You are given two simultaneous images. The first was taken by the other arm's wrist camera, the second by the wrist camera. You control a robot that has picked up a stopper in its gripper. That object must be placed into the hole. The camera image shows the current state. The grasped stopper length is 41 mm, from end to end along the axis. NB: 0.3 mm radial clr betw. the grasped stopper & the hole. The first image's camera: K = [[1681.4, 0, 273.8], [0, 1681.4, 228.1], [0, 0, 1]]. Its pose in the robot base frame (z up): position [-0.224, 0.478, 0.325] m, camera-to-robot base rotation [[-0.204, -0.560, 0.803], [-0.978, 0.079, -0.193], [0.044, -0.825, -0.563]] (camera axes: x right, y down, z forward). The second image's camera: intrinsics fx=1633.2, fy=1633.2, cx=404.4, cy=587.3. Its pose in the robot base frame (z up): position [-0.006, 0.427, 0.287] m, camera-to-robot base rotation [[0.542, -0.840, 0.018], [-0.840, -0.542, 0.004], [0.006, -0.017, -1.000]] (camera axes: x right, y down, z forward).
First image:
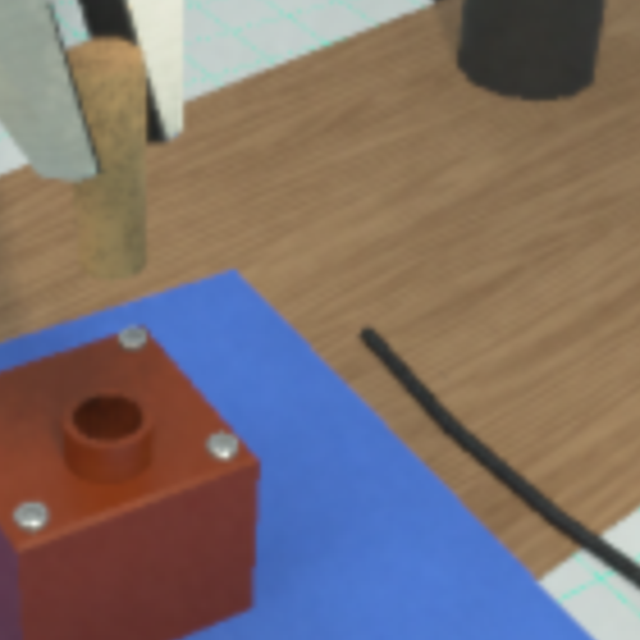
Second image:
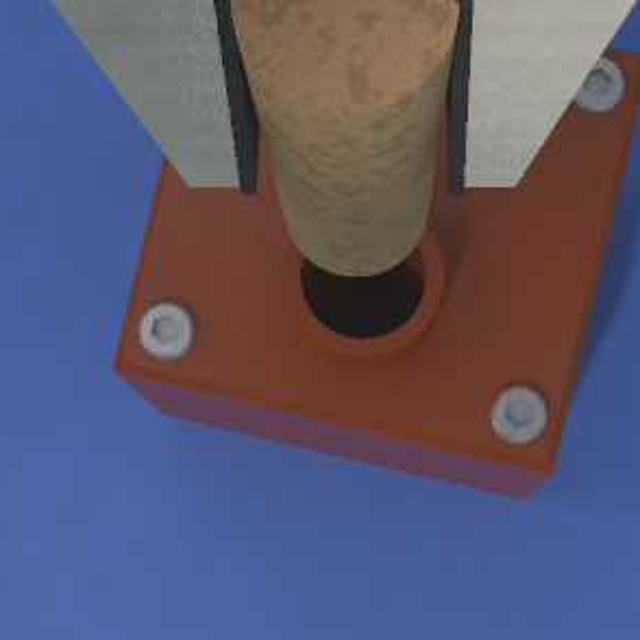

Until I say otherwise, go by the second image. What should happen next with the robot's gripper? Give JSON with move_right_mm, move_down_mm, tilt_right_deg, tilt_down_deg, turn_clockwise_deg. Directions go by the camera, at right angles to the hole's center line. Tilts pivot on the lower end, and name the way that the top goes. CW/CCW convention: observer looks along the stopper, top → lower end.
{"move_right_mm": -0.1, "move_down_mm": -1.9, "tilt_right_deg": 0, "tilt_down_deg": 3, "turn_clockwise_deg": 0}
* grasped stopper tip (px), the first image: (113, 261)
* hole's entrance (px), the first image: (108, 417)
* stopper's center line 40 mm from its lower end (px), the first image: (103, 60)
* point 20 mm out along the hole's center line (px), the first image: (106, 336)
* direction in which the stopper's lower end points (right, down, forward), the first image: [-0.01, 0.85, 0.53]
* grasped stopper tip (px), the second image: (356, 205)
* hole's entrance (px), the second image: (363, 276)
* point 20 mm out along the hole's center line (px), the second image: (359, 233)
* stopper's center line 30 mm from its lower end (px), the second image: (348, 69)
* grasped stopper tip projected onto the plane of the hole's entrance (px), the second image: (364, 293)
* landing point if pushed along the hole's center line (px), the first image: (115, 422)
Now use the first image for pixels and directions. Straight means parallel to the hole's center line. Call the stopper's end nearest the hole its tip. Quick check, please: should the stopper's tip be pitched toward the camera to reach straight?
No
